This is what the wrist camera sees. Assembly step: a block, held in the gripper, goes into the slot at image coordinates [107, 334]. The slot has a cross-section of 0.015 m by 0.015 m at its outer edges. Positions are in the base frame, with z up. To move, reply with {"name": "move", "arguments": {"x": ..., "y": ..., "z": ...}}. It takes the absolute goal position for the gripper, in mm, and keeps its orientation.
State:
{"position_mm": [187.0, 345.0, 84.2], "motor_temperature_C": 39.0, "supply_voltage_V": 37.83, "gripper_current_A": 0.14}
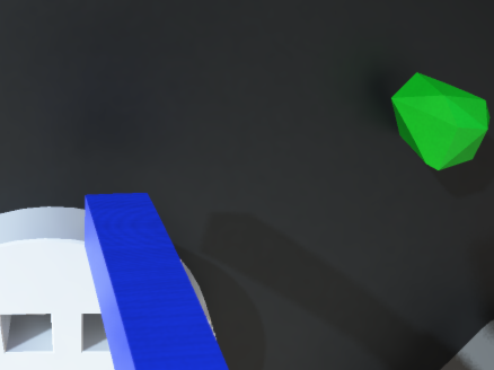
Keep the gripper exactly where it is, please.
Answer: {"name": "move", "arguments": {"x": 187.0, "y": 345.0, "z": 84.2}}
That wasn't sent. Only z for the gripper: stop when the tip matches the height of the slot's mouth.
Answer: {"name": "move", "arguments": {"x": 187.0, "y": 345.0, "z": 76.1}}
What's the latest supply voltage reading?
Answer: 37.83 V
